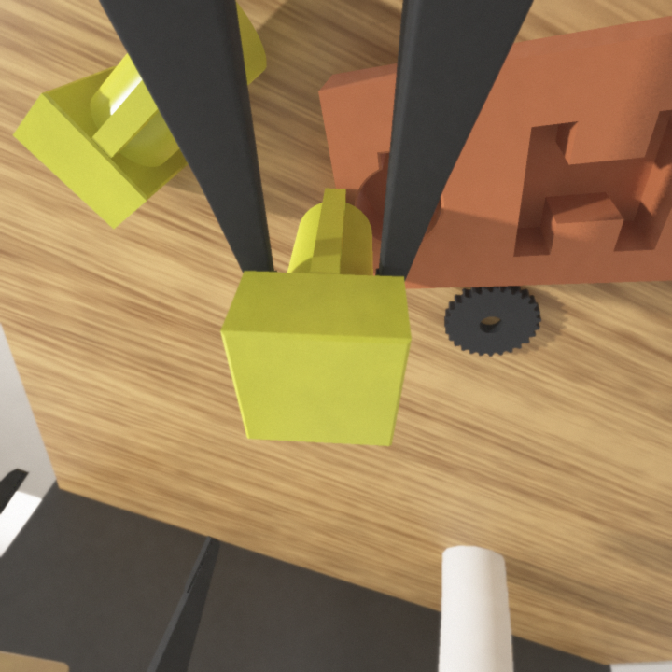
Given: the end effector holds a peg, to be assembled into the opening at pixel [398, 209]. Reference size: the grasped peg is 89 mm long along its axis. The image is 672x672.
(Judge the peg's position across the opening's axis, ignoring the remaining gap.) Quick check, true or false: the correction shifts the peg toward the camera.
True
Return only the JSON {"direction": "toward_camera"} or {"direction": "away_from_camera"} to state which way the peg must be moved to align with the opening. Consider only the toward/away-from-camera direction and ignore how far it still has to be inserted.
{"direction": "toward_camera"}
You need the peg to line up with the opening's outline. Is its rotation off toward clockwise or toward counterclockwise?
It's off toward clockwise.
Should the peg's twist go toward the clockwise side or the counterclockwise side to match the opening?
counterclockwise
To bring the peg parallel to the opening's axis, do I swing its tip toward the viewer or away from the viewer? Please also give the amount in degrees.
Toward, 3°
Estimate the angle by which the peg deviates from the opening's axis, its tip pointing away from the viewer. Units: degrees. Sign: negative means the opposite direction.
3
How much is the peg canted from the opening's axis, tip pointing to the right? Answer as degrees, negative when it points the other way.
-7
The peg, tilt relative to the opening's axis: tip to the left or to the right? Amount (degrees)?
Left, 7°
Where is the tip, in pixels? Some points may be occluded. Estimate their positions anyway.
[335, 236]
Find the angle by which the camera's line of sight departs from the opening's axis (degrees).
26°
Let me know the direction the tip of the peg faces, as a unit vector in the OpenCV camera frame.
[0.05, -0.68, 0.73]
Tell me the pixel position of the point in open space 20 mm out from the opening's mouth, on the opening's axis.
[394, 233]
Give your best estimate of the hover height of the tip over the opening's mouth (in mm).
3 mm
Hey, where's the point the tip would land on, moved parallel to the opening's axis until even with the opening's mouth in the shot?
[336, 232]
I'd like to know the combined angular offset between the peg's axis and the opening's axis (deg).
8°
